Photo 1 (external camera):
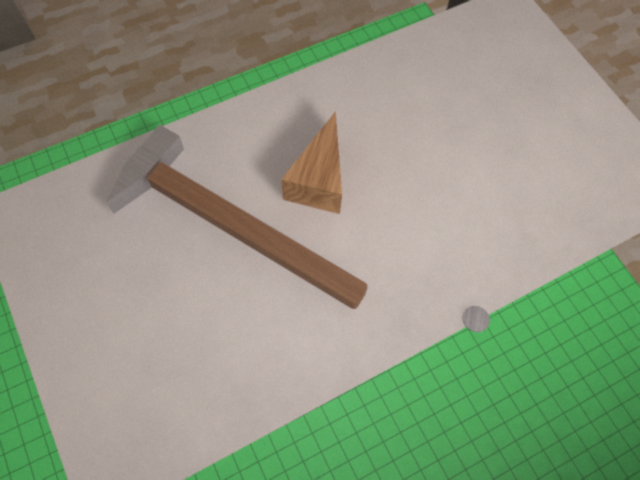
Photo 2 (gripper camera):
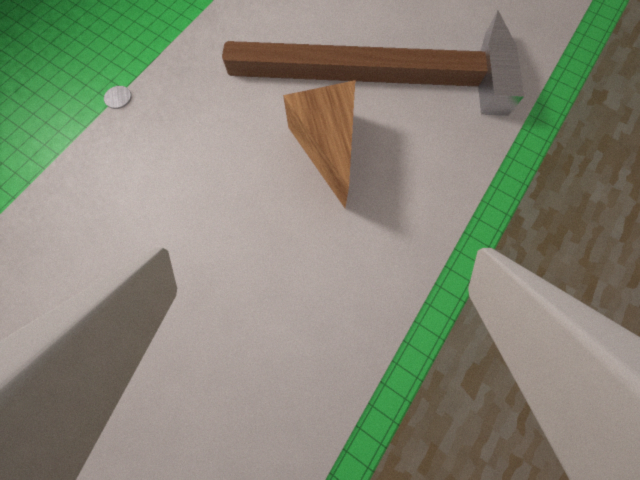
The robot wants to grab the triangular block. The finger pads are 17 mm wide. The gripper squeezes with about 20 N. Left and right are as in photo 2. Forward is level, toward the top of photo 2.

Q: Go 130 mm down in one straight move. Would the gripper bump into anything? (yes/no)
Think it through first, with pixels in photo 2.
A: Path of the gripper's tip: (322, 270) to (322, 310)
Height above the table: 157 mm to 26 mm
Nothing is in the way.
Answer: no
